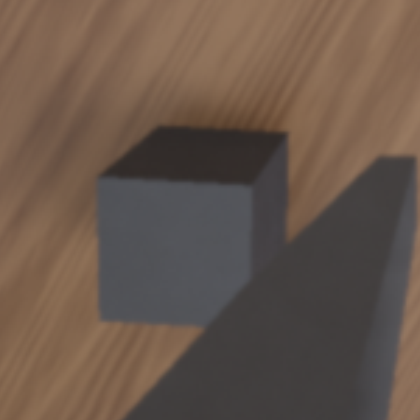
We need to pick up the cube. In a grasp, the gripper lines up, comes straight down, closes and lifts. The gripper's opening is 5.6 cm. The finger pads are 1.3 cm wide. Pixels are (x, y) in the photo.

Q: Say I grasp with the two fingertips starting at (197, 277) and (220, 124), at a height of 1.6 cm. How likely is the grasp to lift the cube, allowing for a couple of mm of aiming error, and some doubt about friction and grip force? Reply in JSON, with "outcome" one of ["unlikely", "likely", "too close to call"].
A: {"outcome": "too close to call"}
